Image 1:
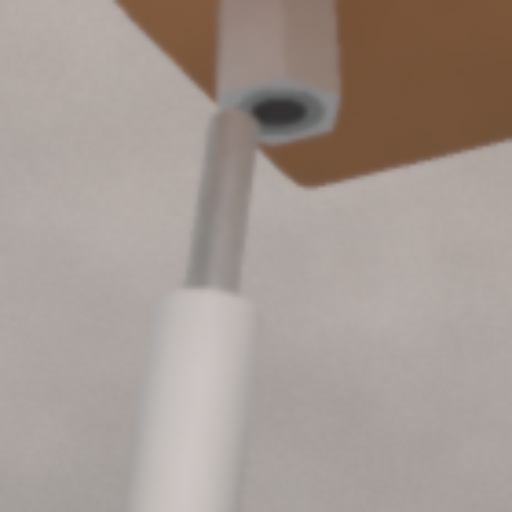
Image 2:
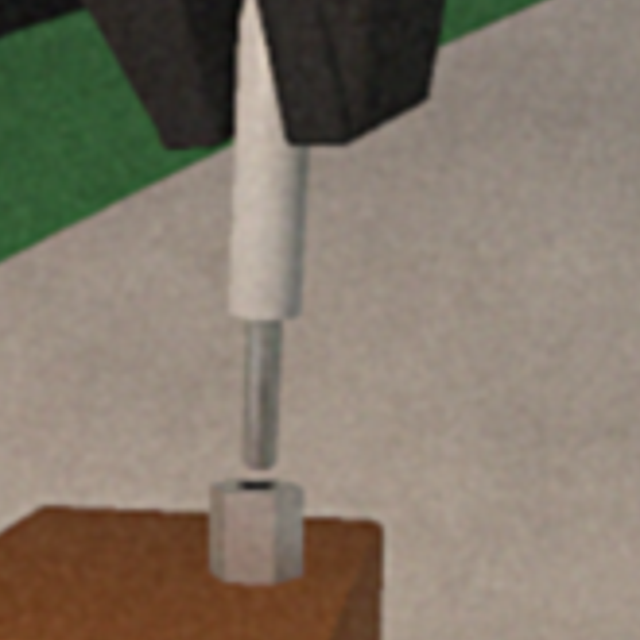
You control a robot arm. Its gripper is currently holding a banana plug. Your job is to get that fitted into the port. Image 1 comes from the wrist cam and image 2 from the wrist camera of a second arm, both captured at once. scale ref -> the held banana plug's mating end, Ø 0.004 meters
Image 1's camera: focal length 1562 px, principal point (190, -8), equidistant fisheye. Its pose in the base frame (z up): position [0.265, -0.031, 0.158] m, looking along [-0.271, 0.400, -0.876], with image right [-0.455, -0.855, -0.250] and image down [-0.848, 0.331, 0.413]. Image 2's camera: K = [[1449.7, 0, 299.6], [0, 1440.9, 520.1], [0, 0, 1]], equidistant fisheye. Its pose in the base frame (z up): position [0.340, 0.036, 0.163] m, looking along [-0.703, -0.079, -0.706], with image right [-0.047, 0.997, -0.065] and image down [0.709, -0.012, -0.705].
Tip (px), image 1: (234, 119)
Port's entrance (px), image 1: (278, 112)
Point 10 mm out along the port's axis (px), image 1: (282, 220)
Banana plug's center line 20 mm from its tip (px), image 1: (204, 340)
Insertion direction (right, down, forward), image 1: [0.00, -0.82, 0.57]
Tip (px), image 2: (259, 466)
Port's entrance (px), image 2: (256, 486)
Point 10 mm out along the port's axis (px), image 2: (257, 401)
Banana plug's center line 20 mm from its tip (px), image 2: (266, 294)
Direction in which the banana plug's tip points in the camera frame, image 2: [-0.05, 0.93, 0.37]
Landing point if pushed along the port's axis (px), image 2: (258, 496)
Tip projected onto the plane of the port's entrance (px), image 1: (234, 83)
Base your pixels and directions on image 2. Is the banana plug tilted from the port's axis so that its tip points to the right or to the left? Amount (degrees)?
1.8 deg left
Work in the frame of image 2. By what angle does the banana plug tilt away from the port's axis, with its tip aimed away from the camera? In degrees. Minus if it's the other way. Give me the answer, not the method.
9.4
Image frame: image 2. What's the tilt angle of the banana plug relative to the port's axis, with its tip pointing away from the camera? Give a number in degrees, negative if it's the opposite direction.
9.4
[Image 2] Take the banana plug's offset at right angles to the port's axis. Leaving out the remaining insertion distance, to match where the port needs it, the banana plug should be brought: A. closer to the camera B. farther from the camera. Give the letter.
B
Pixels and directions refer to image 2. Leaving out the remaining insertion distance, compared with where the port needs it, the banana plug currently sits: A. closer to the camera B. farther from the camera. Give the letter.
A
